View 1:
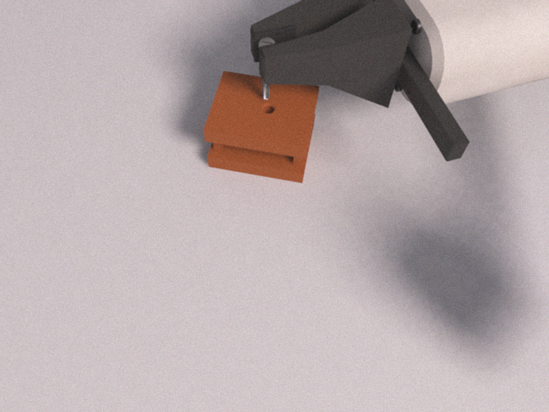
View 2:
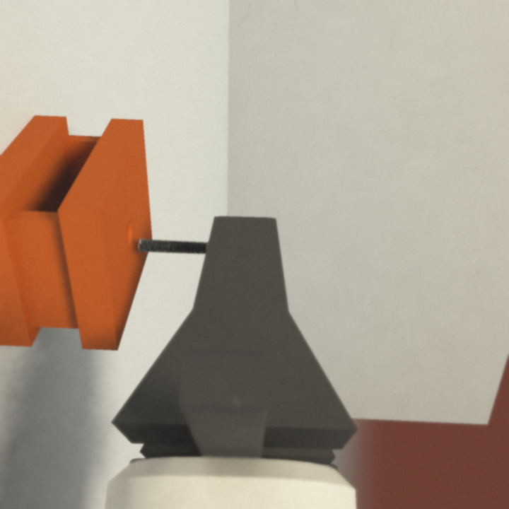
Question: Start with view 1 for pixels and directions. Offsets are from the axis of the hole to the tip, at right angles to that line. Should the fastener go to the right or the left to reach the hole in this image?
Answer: The right
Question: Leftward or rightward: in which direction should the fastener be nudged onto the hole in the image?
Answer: Rightward
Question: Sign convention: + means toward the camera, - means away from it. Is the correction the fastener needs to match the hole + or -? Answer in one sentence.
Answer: The correction is +.
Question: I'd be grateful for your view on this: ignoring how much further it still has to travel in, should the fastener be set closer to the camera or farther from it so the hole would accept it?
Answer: closer
